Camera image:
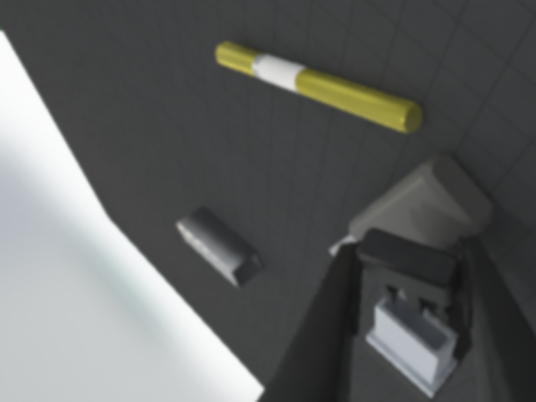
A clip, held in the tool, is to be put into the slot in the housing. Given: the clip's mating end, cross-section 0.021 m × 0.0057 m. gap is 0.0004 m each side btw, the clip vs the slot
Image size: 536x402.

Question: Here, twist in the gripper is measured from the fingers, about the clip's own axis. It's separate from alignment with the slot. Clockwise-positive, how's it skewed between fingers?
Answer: +25°
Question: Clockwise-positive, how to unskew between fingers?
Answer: -25°
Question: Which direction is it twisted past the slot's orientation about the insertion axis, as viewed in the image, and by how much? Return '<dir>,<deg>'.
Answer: counterclockwise,17
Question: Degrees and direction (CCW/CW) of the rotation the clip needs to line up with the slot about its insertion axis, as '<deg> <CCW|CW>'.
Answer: 17 CW
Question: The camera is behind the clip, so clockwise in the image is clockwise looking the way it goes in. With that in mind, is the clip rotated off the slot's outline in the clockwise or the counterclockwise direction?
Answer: It's rotated off in the counterclockwise direction.
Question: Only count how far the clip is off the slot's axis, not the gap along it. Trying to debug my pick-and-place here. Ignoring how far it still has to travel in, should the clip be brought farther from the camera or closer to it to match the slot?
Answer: Closer
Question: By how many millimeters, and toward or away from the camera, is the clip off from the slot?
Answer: 1.8 mm away from the camera.
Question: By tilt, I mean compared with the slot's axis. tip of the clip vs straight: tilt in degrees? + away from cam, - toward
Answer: +8°
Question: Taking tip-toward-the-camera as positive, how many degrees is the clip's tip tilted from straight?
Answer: -8 degrees
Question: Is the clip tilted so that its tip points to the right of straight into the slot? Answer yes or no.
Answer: yes
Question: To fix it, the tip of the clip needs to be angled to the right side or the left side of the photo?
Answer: It needs to be angled to the left side.
